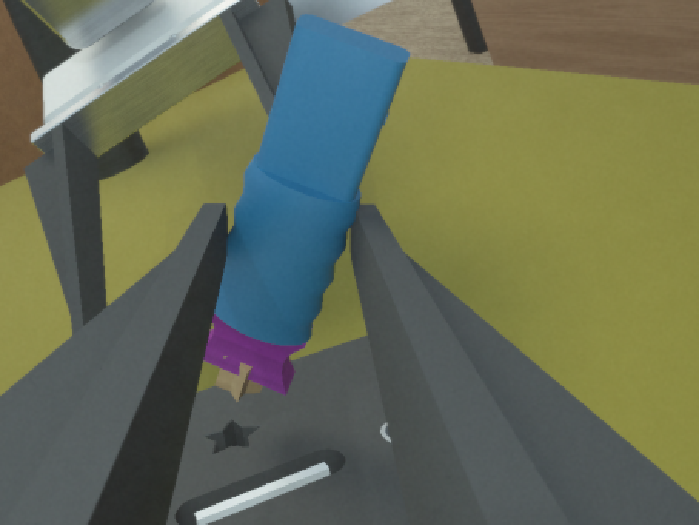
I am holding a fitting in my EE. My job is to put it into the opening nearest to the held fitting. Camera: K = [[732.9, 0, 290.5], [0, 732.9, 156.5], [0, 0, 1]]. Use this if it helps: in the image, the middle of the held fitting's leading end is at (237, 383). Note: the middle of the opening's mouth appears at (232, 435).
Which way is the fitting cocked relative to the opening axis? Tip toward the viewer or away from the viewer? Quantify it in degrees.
Away, 24°

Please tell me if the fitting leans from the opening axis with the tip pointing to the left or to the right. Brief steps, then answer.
Tip at (237, 383)
50 mm back along its center line: (302, 191)
If it were straight, that would be at (194, 149)
The difference has a component of 90.8 px to the right
At about 5.45 px/mm, that's 90.8 / 5.45 = 16.7 mm
Its back end leans asin(16.7 / 50) = 20° that way, so its tip points to the left
Answer: Left
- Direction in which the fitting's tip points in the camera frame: [-0.26, 0.82, 0.51]

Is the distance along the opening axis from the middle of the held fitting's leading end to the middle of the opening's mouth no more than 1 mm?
No
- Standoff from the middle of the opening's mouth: 11.6 mm
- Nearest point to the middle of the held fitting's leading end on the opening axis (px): (222, 385)
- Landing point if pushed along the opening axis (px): (246, 433)
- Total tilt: 31°
